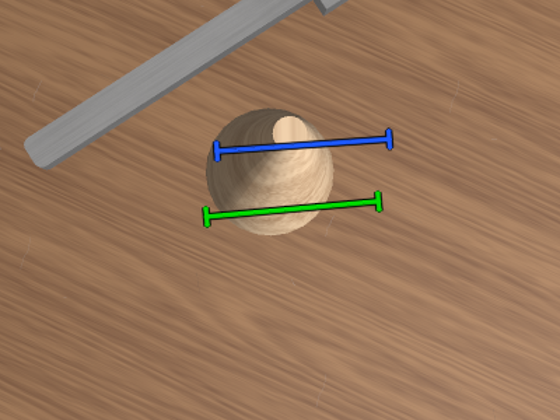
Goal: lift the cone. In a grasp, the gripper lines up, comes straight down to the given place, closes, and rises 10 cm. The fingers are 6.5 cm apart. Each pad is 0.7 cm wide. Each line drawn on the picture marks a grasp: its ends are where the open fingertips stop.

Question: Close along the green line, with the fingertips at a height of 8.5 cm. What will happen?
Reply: The fingers miss it, and close on air.
